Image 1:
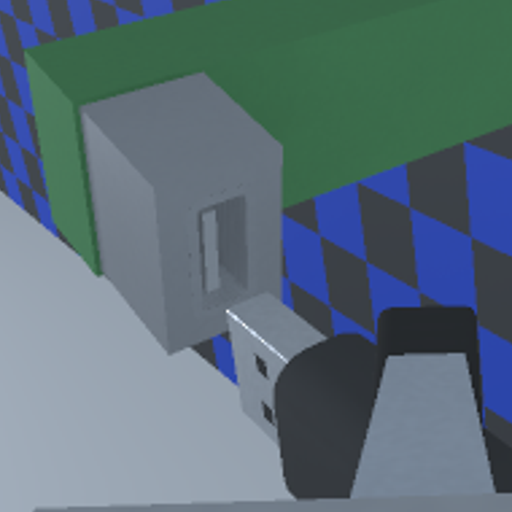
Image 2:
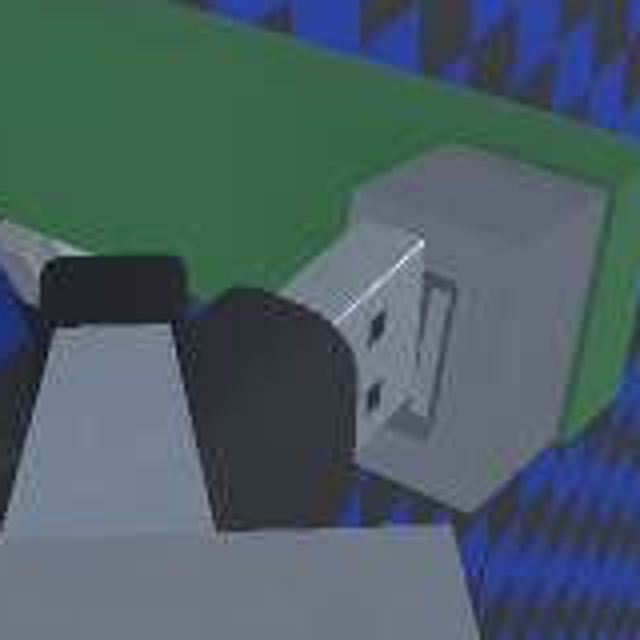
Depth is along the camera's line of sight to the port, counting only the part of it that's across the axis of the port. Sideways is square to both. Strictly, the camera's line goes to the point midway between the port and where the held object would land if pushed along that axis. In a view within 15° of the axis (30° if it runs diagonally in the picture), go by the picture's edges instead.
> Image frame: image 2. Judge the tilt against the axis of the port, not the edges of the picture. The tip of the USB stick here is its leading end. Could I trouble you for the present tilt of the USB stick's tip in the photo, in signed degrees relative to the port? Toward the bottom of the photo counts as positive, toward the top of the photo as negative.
-7°
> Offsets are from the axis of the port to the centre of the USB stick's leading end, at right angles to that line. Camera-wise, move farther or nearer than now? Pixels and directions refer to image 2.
Farther
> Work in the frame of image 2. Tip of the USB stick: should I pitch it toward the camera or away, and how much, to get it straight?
Away, 9°
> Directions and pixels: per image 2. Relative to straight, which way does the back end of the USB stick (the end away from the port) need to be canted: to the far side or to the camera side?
Camera side
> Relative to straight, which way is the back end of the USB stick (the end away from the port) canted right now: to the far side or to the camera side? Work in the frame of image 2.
Far side
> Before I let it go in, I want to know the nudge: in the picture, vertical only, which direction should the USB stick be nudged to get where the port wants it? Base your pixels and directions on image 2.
Down
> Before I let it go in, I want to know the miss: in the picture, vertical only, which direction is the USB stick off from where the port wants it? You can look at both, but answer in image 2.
Up
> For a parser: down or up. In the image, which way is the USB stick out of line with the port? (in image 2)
up
